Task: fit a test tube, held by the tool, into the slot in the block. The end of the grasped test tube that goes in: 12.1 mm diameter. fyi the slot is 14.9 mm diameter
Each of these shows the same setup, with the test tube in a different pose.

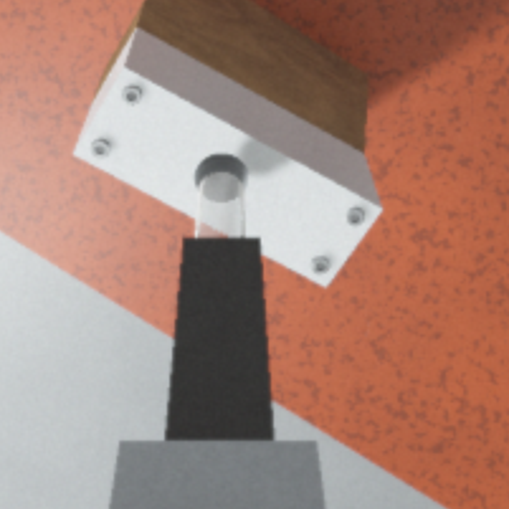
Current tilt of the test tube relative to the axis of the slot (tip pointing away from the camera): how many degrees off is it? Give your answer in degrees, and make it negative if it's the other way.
0
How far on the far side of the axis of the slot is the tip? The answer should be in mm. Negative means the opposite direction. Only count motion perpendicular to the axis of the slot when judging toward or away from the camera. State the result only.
0.0

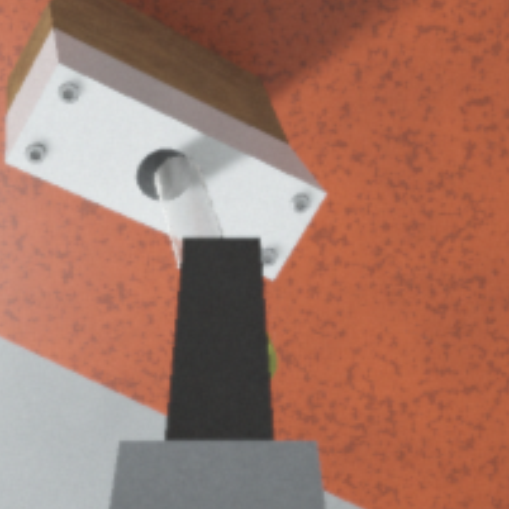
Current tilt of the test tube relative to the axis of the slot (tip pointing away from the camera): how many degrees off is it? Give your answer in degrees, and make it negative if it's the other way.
-7

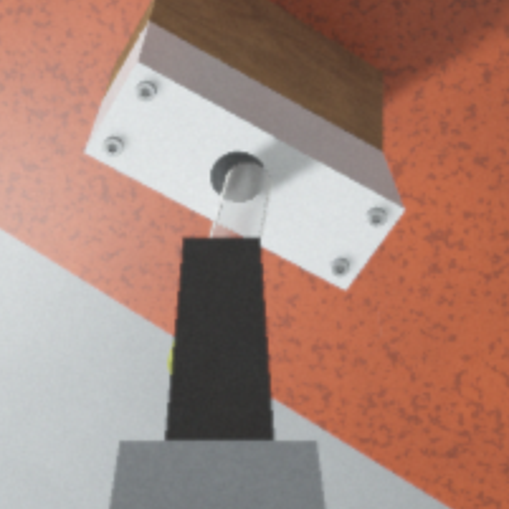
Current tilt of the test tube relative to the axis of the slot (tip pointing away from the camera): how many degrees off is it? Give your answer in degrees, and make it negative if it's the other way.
-2
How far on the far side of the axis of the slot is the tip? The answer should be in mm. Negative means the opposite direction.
1.0

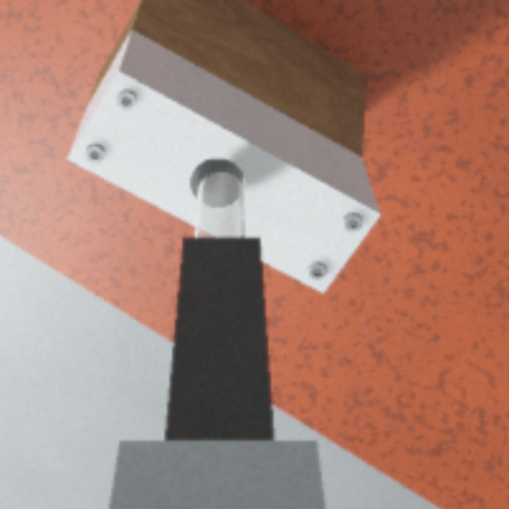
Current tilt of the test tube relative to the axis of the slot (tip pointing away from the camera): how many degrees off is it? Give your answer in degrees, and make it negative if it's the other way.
0
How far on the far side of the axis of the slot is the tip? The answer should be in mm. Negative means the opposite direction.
-0.1

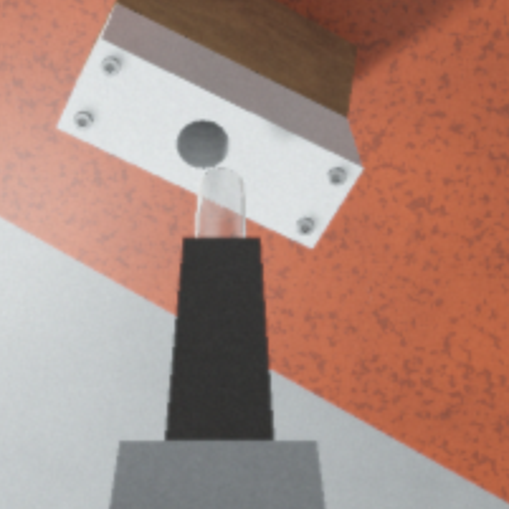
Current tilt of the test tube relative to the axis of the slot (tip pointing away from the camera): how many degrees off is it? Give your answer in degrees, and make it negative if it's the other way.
-1
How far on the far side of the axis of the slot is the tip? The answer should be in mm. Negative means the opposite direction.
4.8

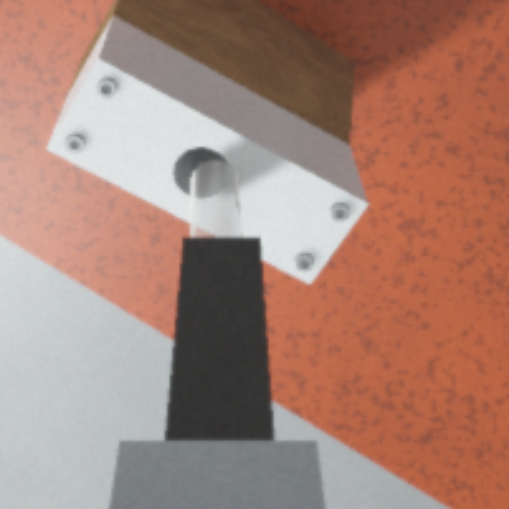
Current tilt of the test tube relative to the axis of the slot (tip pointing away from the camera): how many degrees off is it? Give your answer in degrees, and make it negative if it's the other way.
-2
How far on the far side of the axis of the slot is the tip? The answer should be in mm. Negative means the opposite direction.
1.5

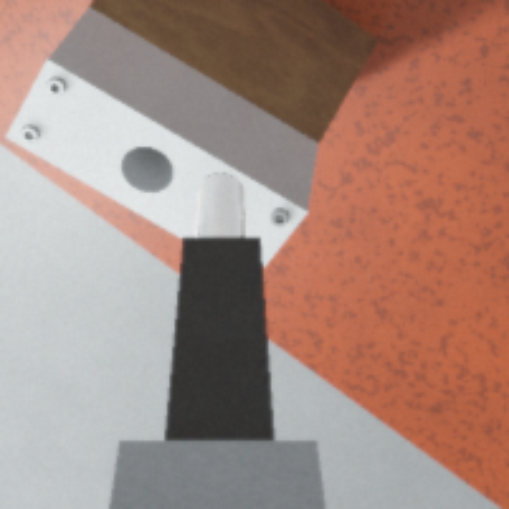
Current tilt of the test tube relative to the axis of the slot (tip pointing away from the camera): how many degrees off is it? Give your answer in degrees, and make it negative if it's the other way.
10
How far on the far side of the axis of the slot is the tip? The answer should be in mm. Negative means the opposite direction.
-7.1

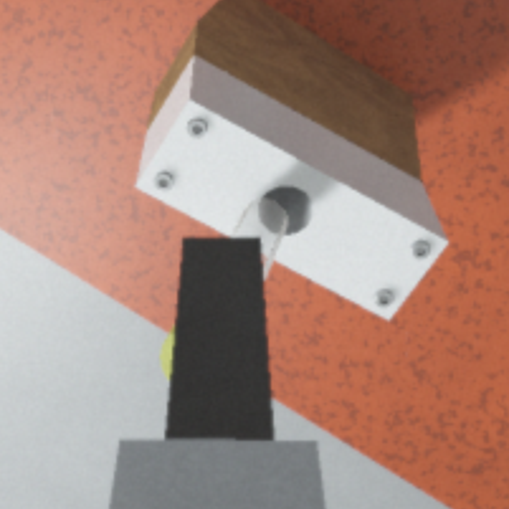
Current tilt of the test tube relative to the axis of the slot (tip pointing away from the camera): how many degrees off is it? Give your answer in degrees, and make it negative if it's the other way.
7
